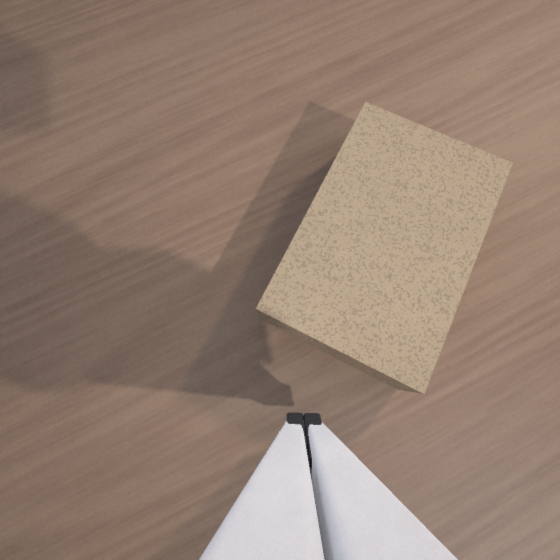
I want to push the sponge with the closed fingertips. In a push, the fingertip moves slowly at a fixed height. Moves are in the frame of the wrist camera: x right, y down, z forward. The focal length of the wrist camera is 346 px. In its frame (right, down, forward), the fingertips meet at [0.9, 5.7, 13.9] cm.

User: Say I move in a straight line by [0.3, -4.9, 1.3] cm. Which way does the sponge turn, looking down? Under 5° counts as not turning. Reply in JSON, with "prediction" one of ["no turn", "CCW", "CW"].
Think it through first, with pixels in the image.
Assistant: The push goes from [303, 421] to [309, 297].
In the image, it goes mostly up.
The center of mass is at [381, 244].
The push's line passes left of the center of mass.
Pushing up, left of the center of mass, turns it clockwise.
Answer: {"prediction": "CW"}
